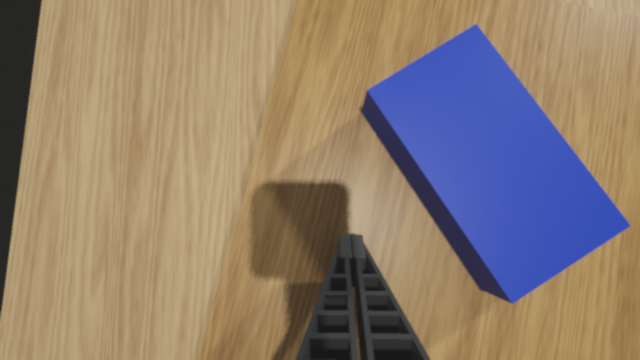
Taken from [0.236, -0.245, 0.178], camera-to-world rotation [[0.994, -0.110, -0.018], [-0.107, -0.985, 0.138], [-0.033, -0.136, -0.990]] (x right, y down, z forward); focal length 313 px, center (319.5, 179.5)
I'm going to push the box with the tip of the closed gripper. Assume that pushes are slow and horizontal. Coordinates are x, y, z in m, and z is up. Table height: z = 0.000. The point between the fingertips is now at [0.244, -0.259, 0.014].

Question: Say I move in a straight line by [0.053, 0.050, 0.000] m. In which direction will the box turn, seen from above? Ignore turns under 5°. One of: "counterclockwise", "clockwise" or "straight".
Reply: clockwise

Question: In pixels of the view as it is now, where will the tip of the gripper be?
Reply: [437, 143]

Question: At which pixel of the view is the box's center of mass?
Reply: [478, 161]
